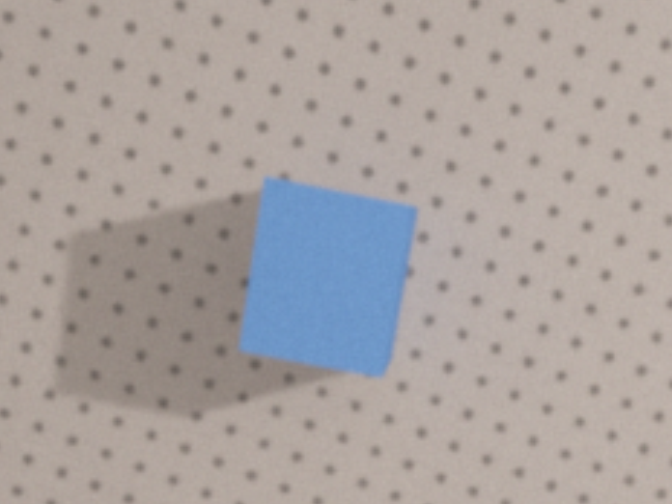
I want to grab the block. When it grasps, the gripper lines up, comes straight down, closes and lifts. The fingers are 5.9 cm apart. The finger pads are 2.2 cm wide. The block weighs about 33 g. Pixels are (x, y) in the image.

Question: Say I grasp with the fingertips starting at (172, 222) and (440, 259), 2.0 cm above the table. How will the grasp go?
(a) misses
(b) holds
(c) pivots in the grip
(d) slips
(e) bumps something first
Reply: b
